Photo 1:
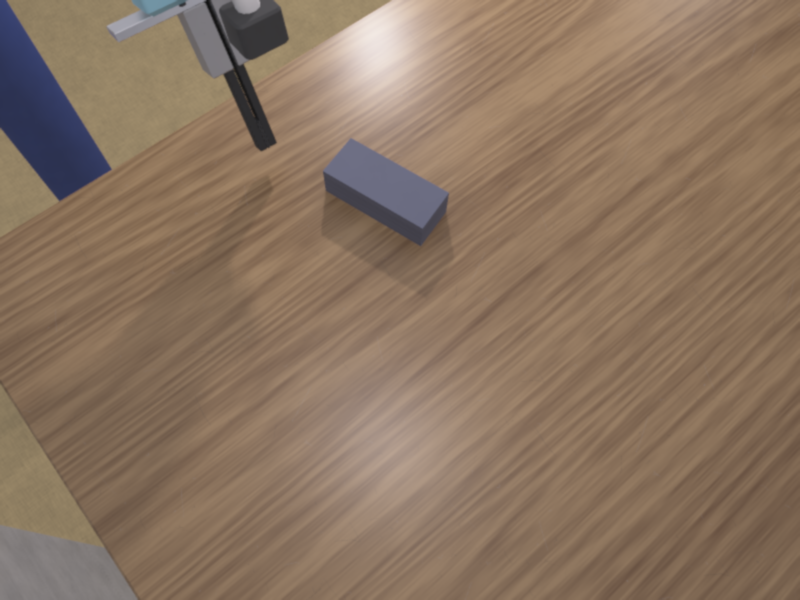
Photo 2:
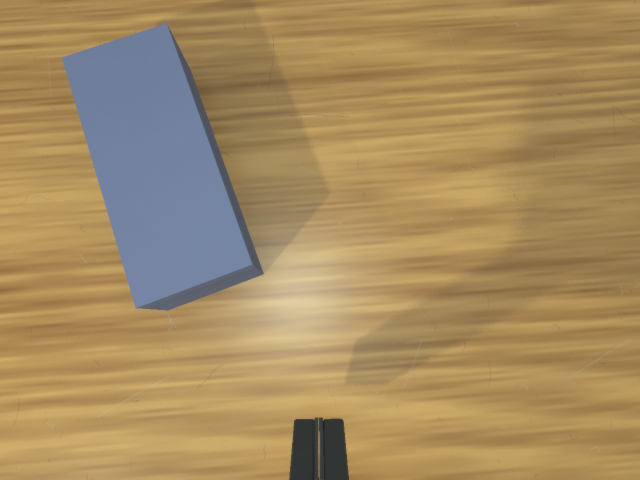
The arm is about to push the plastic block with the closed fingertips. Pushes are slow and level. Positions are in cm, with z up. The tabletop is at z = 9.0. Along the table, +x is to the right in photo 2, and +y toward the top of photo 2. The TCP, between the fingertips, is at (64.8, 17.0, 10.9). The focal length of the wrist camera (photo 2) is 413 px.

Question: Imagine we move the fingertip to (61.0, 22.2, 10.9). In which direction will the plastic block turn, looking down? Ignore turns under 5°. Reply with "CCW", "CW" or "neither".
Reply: neither

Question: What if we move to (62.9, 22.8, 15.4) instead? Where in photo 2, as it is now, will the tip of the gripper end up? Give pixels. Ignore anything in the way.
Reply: (232, 210)
